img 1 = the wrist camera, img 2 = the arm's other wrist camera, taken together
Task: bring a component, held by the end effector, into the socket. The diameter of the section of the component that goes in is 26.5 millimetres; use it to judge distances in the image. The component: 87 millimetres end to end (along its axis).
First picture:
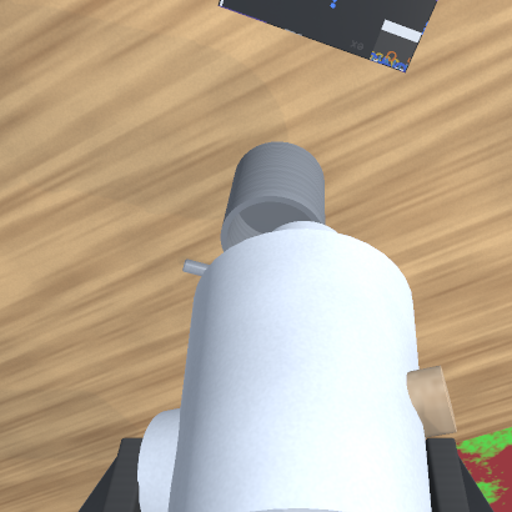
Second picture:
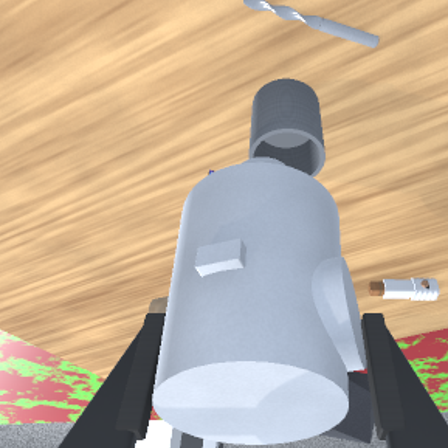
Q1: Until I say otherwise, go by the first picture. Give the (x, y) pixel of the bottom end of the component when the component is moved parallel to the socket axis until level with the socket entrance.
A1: [305, 234]

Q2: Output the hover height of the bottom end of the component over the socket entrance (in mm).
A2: 10.8 mm

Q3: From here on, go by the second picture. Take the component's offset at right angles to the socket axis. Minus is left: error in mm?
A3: -9.8 mm

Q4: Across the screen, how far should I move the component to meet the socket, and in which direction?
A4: 9.8 mm to the right

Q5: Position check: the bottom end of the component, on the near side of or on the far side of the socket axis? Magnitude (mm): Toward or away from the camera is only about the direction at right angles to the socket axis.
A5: Far side, 2.7 mm

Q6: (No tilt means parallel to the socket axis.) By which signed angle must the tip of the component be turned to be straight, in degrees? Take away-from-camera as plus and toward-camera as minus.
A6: -5°

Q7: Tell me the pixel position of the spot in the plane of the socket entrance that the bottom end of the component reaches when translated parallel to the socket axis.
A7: [263, 163]

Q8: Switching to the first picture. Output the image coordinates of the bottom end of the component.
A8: [304, 255]

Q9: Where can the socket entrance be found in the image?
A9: [273, 241]

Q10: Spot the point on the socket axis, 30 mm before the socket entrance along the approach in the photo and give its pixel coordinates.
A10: [265, 305]

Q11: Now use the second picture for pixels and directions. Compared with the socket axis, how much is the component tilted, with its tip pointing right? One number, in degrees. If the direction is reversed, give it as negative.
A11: 1

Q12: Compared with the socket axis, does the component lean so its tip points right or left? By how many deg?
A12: Right, 1 deg

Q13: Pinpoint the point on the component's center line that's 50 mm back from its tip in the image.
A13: [257, 284]

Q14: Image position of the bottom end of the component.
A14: [263, 181]

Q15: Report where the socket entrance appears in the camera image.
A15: [287, 159]

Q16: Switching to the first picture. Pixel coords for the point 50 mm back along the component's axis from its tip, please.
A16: [302, 400]

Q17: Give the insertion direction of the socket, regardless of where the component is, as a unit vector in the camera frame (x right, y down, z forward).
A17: [0.01, -0.58, 0.82]

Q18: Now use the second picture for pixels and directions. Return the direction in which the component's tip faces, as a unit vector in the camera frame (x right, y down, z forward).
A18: [0.00, -0.64, 0.76]

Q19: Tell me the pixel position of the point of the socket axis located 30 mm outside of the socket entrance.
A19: [288, 213]
